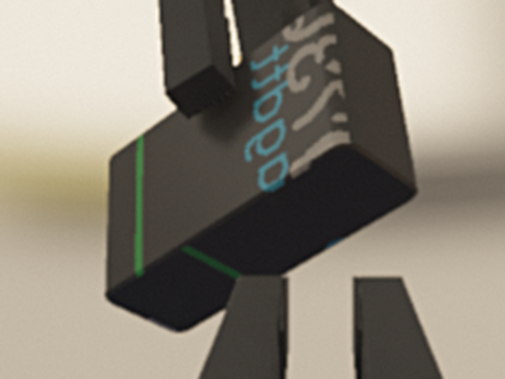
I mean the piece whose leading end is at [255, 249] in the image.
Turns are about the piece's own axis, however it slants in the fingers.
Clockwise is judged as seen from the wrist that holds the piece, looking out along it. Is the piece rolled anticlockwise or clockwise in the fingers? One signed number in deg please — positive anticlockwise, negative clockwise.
-10
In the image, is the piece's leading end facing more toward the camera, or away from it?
toward
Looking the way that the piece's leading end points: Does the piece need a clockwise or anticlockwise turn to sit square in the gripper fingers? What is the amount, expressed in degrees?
anticlockwise, 10°
